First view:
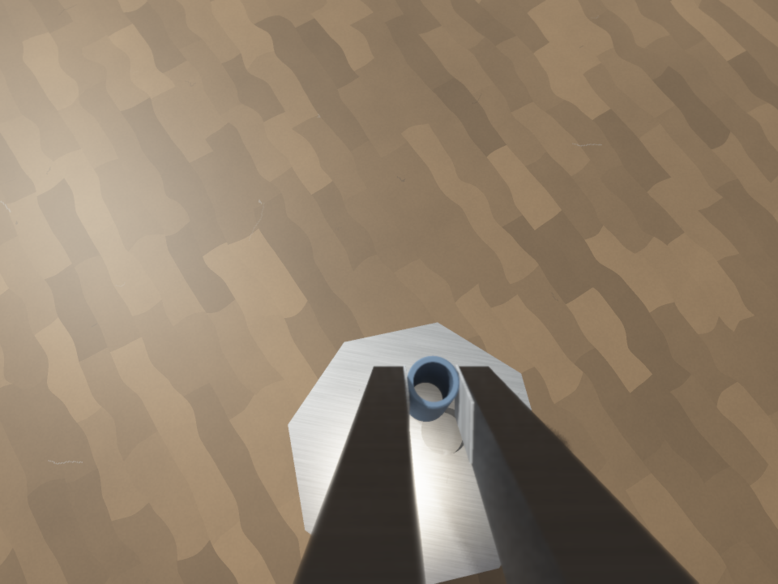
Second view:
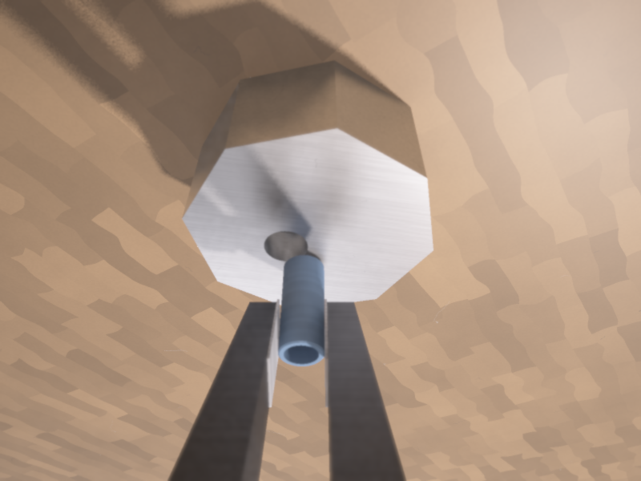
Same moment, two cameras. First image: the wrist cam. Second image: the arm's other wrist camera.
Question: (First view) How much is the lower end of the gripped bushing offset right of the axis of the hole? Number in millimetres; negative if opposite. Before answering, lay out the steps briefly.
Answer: Leading end at (425, 399), hole at (444, 430)
Gap along the axis ≈ 1.2 mm
Pushed straight in, it lands at (425, 400)
Its miss has a component of 18.3 px left
Scale that way ≈ 3.86 px/mm
Offset = 18.3 / 3.86 = 4.7 mm
So: -4.7
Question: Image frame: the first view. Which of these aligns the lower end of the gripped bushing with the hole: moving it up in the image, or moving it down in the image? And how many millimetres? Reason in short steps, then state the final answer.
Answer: Leading end at (425, 399), hole at (444, 430)
Gap along the axis ≈ 1.2 mm
Pushed straight in, it lands at (425, 400)
Its miss has a component of 30.7 px up in the image
Scale that way ≈ 3.93 px/mm
Offset = 30.7 / 3.93 = 7.8 mm
So: 7.8 mm down
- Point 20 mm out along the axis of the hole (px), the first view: (452, 422)
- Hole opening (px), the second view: (285, 246)
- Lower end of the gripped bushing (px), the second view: (303, 268)
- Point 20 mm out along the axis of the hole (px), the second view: (282, 306)
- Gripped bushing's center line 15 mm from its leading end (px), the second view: (302, 312)
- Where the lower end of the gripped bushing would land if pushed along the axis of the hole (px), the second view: (304, 265)
